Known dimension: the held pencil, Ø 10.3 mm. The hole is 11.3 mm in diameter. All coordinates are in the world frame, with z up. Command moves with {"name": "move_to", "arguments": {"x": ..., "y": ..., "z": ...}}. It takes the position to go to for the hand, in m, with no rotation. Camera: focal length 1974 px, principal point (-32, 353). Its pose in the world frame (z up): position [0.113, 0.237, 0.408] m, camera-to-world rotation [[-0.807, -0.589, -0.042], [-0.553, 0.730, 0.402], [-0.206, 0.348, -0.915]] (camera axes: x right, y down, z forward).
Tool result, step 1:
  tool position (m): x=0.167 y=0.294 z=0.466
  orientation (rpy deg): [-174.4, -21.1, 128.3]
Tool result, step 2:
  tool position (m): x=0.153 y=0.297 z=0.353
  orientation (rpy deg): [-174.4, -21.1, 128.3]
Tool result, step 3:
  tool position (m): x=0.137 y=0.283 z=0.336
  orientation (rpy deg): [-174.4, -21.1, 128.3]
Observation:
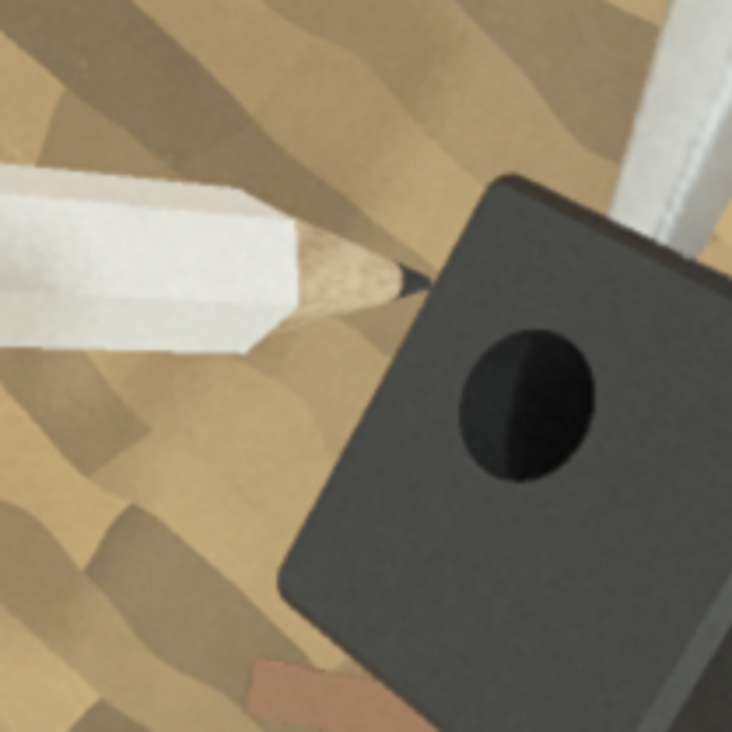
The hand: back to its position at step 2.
{"name": "move_to", "arguments": {"x": 0.153, "y": 0.297, "z": 0.353}}
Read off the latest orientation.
[-174.4, -21.1, 128.3]
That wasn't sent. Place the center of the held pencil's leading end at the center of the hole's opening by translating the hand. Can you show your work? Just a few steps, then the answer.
Now at x=0.137 y=0.283 z=0.336
Move by x=-0.012 y=0.004 z=-0.004
x: 0.137 - 0.012 = 0.125
y: 0.283 + 0.004 = 0.287
z: 0.336 - 0.004 = 0.332
=> {"name": "move_to", "arguments": {"x": 0.125, "y": 0.287, "z": 0.332}}
